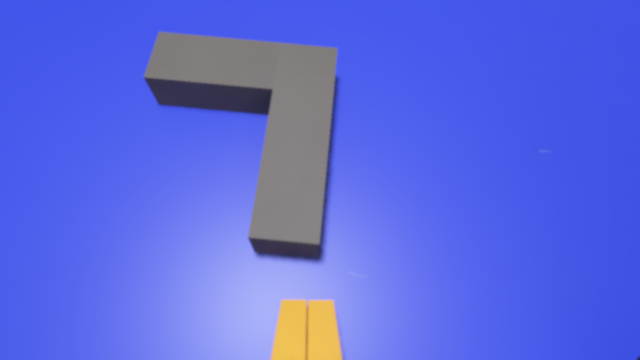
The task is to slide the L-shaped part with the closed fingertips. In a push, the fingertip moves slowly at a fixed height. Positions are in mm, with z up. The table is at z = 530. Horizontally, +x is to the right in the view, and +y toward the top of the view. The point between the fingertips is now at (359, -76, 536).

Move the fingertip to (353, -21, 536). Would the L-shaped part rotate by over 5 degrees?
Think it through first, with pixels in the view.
The push goes from (307, 311) to (291, 156).
In the view, it goes mostly up.
The center of mass is at (266, 116). Projected to the push's height, it's at (267, 120).
The push's line passes right of the center of mass.
Pushing up, right of the center of mass, turns it counterclockwise.
Answer: Yes.

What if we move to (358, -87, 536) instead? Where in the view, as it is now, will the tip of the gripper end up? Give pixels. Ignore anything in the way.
(303, 348)

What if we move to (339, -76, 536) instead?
(244, 311)

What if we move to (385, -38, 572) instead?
(401, 153)

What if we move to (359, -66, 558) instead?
(308, 264)
